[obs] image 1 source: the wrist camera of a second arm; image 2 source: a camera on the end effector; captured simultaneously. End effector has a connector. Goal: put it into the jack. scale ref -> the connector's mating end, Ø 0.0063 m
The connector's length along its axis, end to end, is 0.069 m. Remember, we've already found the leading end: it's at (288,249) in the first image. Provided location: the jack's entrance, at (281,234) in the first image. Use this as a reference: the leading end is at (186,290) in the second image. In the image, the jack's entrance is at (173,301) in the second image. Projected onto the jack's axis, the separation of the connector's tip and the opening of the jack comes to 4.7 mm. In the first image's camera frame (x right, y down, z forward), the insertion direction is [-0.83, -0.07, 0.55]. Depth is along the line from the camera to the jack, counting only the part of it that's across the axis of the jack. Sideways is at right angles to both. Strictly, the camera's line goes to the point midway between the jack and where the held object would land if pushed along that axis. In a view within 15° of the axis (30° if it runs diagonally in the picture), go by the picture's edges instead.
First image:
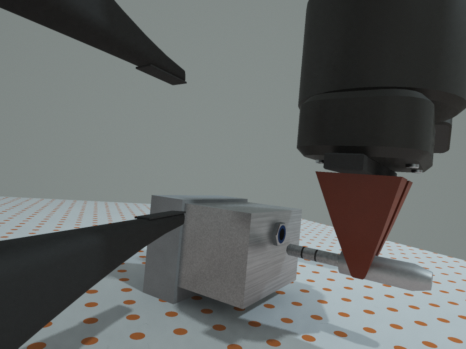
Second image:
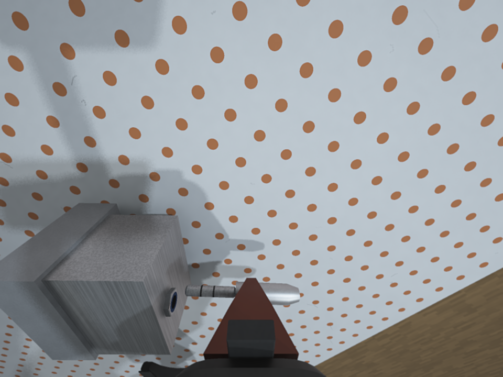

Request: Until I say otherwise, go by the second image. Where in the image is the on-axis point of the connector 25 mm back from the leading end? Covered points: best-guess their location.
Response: (227,291)

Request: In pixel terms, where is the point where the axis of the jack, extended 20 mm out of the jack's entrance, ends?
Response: (208,302)

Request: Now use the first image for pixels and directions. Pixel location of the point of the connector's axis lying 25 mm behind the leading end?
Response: (332,259)

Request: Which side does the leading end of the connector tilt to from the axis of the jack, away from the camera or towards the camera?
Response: Away

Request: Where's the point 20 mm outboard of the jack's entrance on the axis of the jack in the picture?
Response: (316,240)

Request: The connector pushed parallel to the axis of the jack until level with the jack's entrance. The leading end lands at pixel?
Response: (280,247)

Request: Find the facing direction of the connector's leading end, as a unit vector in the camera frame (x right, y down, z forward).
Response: [-0.80, -0.07, 0.59]

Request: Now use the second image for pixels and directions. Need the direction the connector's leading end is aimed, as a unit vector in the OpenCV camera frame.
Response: [-1.00, -0.06, -0.04]

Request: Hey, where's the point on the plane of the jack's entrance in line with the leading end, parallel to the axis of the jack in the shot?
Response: (178,290)

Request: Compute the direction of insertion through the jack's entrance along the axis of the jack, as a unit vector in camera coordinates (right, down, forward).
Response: [-1.00, -0.01, -0.01]

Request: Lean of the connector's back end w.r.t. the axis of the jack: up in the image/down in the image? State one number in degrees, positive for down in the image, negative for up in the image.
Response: 1

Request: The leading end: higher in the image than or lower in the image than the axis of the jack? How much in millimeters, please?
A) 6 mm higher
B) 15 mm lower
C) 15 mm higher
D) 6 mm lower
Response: A
